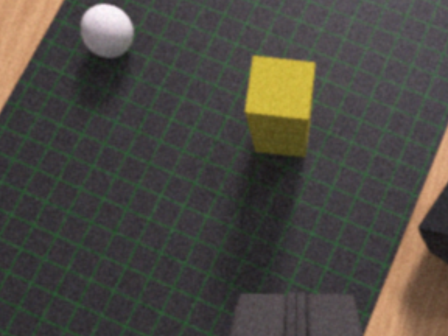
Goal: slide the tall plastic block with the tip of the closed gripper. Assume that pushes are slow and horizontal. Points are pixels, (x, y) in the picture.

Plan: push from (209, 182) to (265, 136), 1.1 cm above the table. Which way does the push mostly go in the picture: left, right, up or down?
right

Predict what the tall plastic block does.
It slides along with almost no turn.
